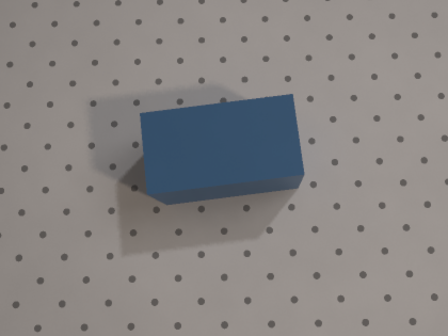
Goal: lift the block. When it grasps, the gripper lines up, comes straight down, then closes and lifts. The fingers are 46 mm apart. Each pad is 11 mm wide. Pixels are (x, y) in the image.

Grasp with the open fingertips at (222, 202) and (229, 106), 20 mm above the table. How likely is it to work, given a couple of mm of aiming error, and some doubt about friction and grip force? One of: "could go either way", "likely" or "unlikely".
likely
